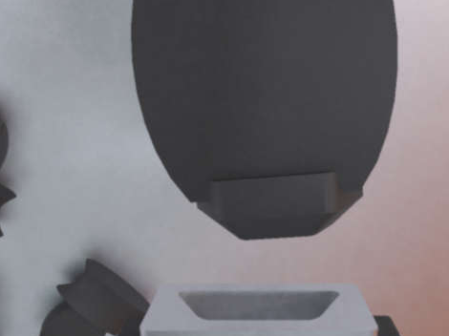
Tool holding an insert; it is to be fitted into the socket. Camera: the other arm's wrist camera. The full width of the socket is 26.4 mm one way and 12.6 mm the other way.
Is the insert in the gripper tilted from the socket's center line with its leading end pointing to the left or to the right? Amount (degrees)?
5° right
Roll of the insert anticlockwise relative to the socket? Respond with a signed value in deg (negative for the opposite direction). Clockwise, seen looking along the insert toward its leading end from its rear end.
-5
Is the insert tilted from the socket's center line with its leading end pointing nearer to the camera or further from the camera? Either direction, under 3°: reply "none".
none
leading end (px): (278, 231)
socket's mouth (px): (258, 304)
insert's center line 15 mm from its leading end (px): (270, 127)
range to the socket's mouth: 8.6 cm
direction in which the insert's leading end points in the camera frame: [0.09, 0.94, 0.32]
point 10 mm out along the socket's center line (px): (258, 242)
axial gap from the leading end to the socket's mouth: 11.6 mm
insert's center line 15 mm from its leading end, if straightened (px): (280, 127)
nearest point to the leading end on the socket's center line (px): (258, 231)
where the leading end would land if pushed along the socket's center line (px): (278, 304)
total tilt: 5°
